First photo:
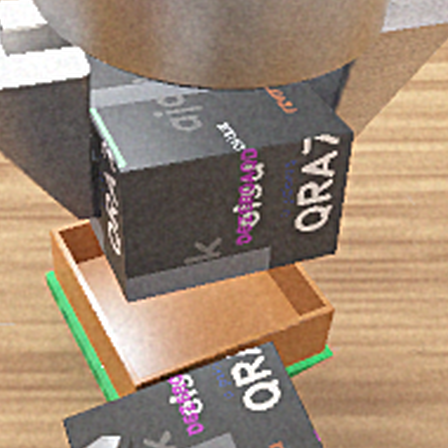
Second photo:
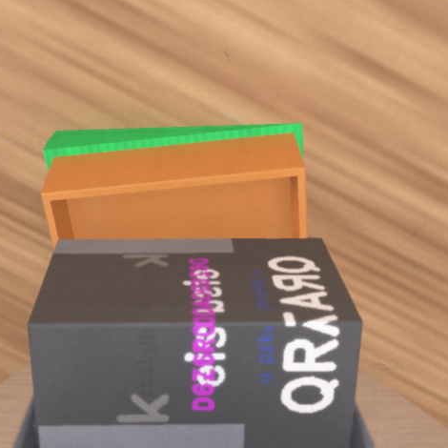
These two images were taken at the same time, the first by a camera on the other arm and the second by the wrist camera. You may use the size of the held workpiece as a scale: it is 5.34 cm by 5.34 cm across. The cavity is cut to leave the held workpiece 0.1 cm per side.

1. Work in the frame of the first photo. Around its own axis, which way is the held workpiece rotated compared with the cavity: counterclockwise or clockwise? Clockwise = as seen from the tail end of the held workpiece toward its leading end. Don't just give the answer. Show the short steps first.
Across its leading end, its midline runs from (95, 235) to (290, 195)
Matched to the cavity, that would run from (99, 242) to (285, 189)
So it's rolled about 6° clockwise
Answer: clockwise
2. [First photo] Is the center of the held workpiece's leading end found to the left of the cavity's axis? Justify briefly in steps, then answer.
Leading end at (197, 214), cavity at (190, 268)
Gap along the axis ≈ 21.6 mm
Pushed straight in, it lands at (193, 270)
Its miss has a component of 3.6 px right
Scale that way ≈ 3.62 px/mm
Offset = 3.6 / 3.62 = 1.0 mm
Answer: no
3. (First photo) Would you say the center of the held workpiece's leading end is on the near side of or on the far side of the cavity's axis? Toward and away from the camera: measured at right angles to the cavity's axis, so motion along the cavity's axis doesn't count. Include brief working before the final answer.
The first photo: leading end at (197, 214), cavity at (190, 268)
The second photo: leading end at (189, 351), cavity at (186, 290)
Let g be the gap along the axis, d the offset away from the first photo's camera, and s the offset to the right in the first photo
s ≈ 1.0 mm
In the first photo it looks 13.9 mm out along the axis: 0.67 g + 0.74 d = 13.9
In the second photo it looks 13.2 mm out along the axis: 0.57 g - 0.76 d + 0.33 s = 13.2
Solving: g = 21.6 mm, d = -0.8 mm
Answer: near side
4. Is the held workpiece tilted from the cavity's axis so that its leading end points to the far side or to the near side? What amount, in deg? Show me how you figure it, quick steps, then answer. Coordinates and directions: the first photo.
If it were straight, the held workpiece would be seen about 46° from end-on
It's seen about 53° from end-on
Its tail end leans 53 - 46 = 7° to the far side, so its leading end points to the near side
Answer: 7° to the near side
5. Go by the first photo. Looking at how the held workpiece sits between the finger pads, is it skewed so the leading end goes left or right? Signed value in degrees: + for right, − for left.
-1
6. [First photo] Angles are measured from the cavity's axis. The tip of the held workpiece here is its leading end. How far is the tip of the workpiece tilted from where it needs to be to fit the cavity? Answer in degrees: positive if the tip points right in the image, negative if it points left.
+2°
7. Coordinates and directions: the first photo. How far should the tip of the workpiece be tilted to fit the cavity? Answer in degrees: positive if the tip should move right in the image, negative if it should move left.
-2°
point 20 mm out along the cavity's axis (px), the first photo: (193, 216)
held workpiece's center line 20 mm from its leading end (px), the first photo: (198, 148)
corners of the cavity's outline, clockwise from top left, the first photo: (57, 231), (231, 180), (326, 306), (139, 378)
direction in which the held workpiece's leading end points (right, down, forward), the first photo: [-0.08, 0.75, 0.66]
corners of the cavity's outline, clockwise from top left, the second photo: (49, 200), (297, 175), (304, 369), (91, 387)
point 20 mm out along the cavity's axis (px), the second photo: (186, 343)
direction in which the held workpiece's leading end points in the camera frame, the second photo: [-0.01, -0.37, 0.93]
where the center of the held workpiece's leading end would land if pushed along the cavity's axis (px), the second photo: (188, 294)
